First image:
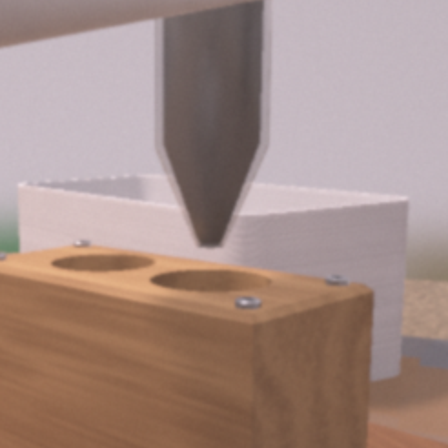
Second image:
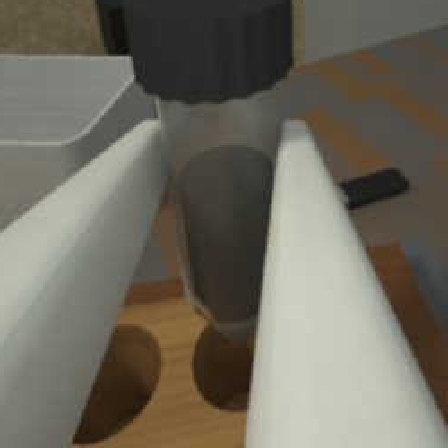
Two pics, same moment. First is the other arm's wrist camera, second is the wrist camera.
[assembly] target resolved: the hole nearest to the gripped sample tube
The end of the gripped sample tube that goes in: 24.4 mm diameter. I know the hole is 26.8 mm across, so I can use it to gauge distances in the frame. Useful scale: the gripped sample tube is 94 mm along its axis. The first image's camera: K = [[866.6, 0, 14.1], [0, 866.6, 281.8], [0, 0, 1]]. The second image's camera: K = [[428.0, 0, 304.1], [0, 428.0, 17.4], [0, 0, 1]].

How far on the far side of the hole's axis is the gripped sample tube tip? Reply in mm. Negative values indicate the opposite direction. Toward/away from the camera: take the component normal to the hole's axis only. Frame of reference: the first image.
0.1
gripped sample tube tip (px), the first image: (210, 246)
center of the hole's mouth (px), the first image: (209, 279)
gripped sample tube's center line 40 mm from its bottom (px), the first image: (212, 61)
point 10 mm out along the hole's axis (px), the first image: (210, 235)
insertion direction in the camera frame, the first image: [0.03, 0.98, 0.19]
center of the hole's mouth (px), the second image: (242, 352)
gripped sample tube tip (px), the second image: (240, 332)
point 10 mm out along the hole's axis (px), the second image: (240, 327)
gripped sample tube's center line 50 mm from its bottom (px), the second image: (227, 181)
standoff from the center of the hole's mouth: 7.7 mm
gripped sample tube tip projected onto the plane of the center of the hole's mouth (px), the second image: (242, 351)
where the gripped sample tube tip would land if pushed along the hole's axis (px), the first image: (209, 279)
